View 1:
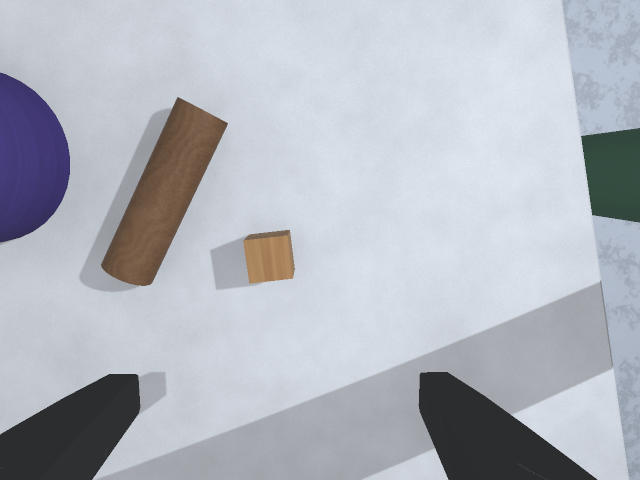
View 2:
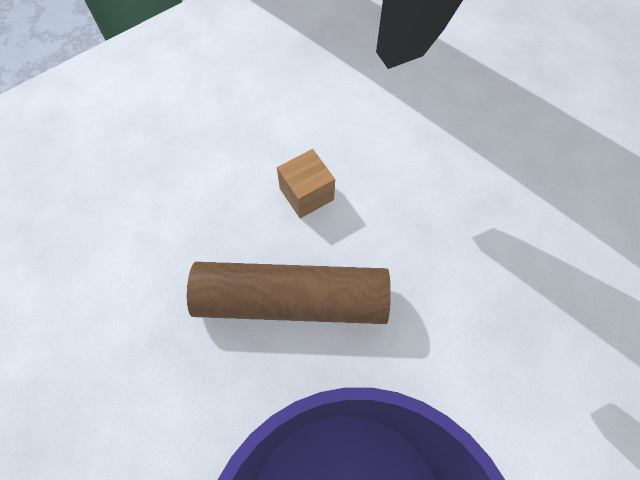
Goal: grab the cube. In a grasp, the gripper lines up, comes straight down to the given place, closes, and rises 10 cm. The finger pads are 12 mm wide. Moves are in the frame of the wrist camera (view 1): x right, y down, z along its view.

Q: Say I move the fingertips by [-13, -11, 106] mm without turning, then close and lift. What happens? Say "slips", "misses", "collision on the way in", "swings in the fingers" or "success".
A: misses

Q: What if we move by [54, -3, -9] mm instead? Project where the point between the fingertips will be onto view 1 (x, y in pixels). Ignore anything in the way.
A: [483, 391]

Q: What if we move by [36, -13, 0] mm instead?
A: [405, 343]
